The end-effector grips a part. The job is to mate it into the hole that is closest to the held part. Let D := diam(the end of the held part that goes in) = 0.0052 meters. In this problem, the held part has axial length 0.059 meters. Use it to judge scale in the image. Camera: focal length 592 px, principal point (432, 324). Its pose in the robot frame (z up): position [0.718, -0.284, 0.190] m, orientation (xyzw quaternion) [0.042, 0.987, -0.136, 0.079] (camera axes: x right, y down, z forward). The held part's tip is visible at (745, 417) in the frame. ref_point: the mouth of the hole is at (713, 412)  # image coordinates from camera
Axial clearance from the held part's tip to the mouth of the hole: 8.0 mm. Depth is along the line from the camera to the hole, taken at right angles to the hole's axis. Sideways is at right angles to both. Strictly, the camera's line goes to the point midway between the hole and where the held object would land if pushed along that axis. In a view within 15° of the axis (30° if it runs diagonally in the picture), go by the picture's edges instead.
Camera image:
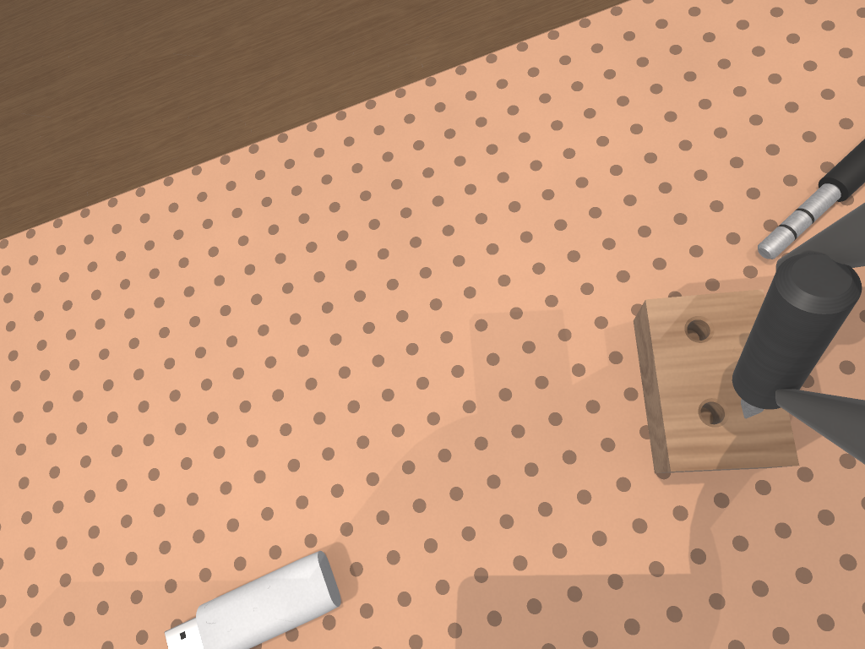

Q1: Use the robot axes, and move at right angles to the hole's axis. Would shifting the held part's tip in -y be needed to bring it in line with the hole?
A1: yes
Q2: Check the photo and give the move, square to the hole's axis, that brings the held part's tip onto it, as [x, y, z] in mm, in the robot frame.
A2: [5.0, -2.5, 0.0]
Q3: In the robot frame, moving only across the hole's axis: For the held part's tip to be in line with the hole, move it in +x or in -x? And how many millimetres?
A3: +x, 5.0 mm
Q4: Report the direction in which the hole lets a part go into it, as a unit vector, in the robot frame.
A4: [0.00, 0.00, -1.00]
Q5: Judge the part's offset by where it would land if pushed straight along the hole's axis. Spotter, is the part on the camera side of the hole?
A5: No
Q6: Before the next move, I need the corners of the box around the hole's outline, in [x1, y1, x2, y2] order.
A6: [701, 401, 725, 424]
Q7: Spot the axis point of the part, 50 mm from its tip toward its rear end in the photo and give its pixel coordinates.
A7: (805, 305)
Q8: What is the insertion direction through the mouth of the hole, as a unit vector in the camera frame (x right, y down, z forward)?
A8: [0.17, 0.26, 0.95]
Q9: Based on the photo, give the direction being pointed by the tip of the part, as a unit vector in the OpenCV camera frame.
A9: [0.22, 0.53, 0.82]
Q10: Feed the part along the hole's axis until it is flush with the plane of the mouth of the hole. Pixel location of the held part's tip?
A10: (735, 420)
